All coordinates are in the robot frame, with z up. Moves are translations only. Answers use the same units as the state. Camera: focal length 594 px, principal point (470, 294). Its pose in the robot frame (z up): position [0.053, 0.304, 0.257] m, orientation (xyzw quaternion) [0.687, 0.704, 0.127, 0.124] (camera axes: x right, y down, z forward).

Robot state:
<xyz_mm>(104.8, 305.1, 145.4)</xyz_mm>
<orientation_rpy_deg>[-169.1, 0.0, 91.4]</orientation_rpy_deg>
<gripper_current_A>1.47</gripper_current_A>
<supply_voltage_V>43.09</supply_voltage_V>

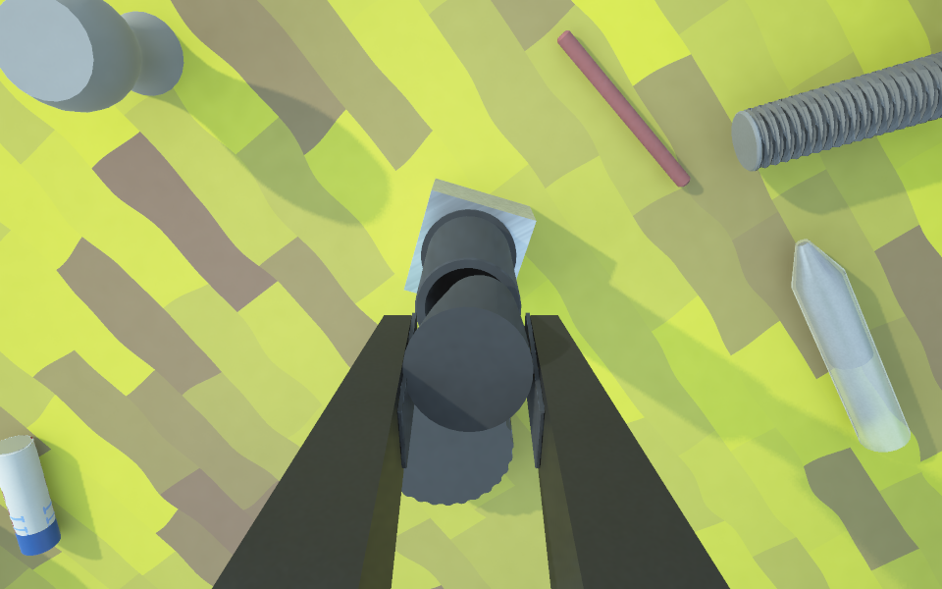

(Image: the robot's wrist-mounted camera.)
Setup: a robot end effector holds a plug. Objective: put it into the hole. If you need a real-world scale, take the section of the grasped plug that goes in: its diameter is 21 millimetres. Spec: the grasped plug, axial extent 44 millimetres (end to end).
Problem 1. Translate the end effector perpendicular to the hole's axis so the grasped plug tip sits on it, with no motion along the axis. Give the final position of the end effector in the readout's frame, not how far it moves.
(106.3, 302.4, 145.4)
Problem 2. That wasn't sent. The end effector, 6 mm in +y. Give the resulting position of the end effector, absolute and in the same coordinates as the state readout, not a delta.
(104.8, 311.1, 145.4)
